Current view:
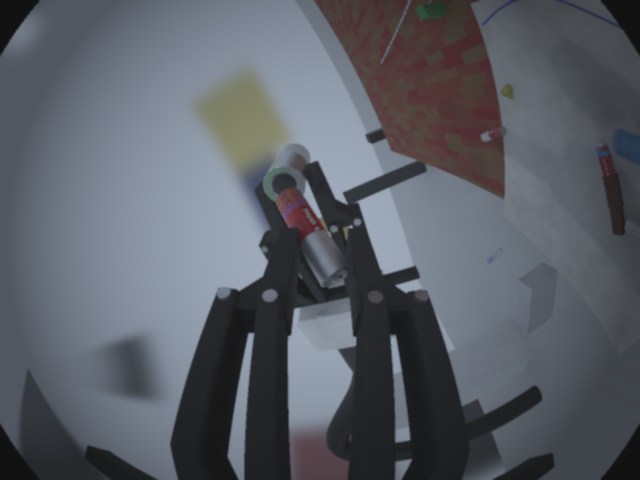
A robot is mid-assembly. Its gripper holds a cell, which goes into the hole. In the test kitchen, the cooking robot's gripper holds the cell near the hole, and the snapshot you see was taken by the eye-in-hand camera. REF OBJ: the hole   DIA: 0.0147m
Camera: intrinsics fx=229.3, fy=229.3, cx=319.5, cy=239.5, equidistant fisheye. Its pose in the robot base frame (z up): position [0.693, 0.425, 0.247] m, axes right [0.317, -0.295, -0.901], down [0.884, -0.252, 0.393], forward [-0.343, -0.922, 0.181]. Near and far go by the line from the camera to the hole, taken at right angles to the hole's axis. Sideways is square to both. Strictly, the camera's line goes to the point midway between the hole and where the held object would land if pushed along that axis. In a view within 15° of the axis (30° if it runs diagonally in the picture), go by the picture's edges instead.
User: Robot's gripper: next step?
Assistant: Swing the cell's tail end 33.8° left and 7.9° closer to the camera, pivoting on its leading end. Move the cell 4.3 mm left. Then slide it straight in.

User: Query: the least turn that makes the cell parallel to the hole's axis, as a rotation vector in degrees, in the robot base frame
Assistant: [8, -17, 29]

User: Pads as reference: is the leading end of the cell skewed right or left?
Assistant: left

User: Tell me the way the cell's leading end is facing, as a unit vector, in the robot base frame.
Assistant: [-0.97, -0.10, 0.21]

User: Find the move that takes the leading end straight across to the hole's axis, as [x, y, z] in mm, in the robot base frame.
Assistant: [-2.0, 2.2, 3.1]

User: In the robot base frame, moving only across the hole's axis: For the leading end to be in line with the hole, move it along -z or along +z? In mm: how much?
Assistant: +z, 3.1 mm

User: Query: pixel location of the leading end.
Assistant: (288, 197)

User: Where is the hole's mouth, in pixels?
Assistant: (284, 186)

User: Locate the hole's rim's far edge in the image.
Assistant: (280, 196)

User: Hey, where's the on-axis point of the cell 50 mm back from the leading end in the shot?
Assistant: (336, 278)

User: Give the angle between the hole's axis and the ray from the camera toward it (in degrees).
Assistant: 26.6°

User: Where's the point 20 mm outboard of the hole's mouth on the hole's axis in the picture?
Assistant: (277, 203)

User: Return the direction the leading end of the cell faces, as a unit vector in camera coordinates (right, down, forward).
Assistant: [-0.47, -0.75, 0.47]

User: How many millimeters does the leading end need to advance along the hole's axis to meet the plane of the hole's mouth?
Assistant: 11.9 mm

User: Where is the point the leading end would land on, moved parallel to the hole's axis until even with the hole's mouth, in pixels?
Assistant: (291, 188)

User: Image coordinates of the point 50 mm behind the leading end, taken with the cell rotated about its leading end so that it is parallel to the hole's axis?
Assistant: (270, 266)
